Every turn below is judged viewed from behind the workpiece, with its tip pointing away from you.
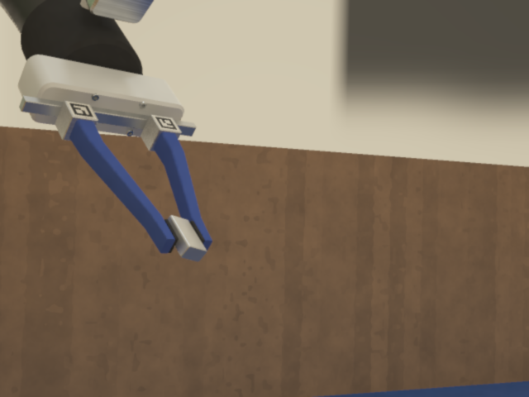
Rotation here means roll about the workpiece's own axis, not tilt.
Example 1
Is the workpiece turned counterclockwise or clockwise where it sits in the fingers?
Counterclockwise
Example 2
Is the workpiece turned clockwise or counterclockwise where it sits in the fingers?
Counterclockwise
